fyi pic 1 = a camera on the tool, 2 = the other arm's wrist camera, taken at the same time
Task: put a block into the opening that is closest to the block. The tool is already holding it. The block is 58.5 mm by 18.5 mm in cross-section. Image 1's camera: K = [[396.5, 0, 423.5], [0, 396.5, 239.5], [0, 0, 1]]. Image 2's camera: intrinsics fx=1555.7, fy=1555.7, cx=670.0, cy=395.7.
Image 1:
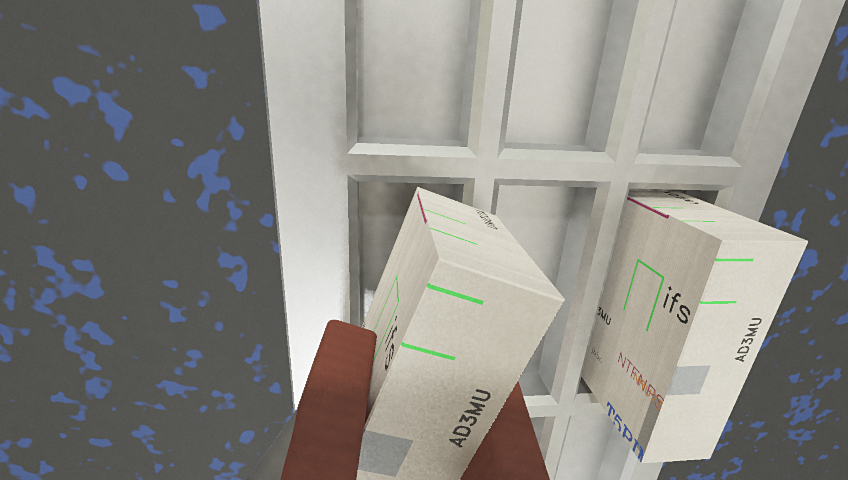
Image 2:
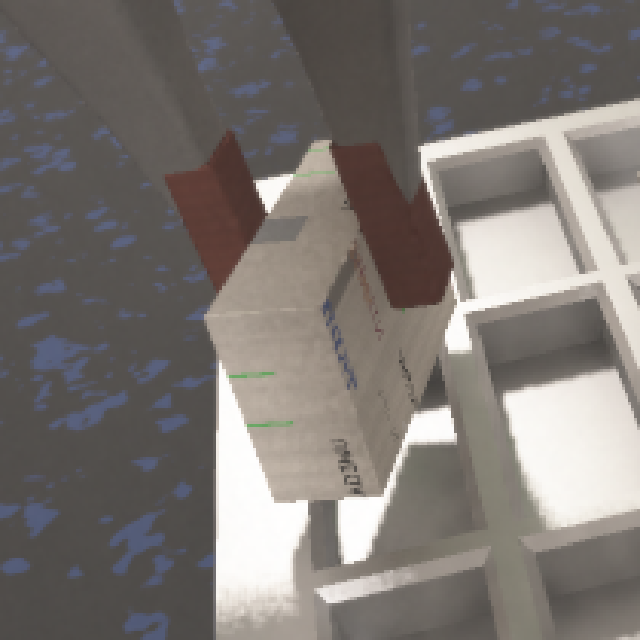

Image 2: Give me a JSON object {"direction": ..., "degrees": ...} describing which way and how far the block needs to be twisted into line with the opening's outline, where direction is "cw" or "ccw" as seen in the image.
{"direction": "ccw", "degrees": 19}
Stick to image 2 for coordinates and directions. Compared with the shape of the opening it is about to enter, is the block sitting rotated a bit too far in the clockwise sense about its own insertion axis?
Yes
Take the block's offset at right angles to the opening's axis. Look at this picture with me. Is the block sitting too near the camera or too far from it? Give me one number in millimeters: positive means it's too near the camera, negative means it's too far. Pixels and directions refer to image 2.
-2.7 mm
